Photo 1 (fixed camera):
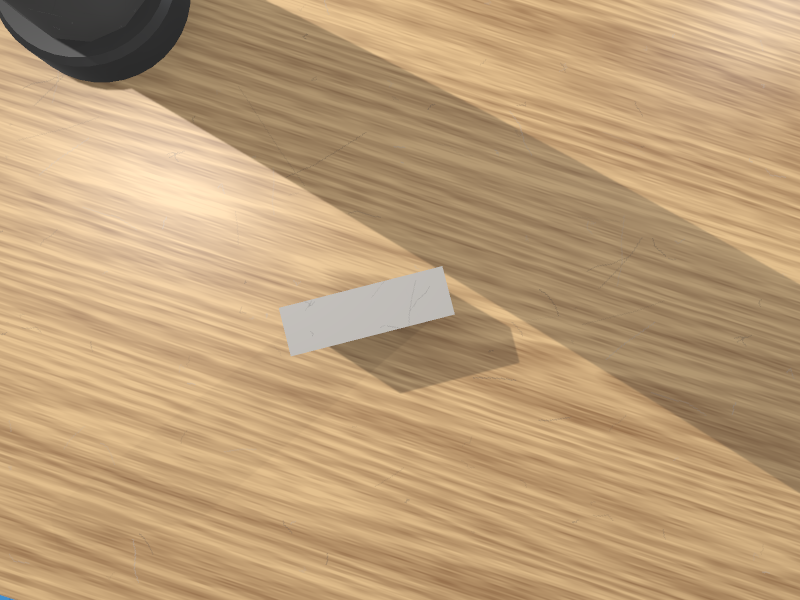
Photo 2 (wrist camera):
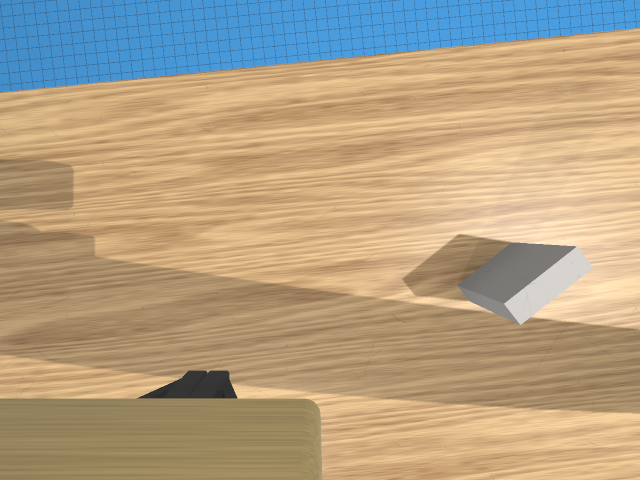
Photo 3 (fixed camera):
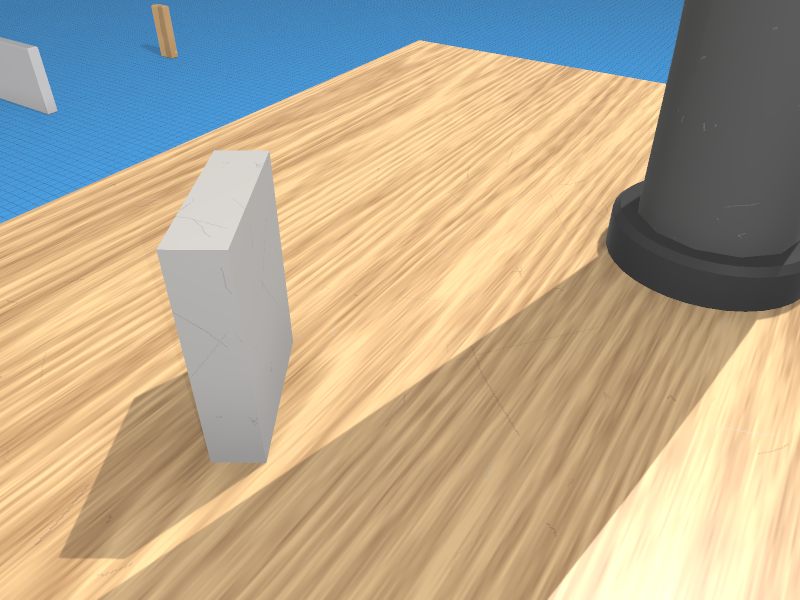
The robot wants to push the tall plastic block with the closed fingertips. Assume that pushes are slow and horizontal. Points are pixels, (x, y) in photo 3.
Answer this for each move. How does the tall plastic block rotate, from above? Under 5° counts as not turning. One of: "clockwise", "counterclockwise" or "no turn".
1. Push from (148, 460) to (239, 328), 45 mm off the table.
counterclockwise
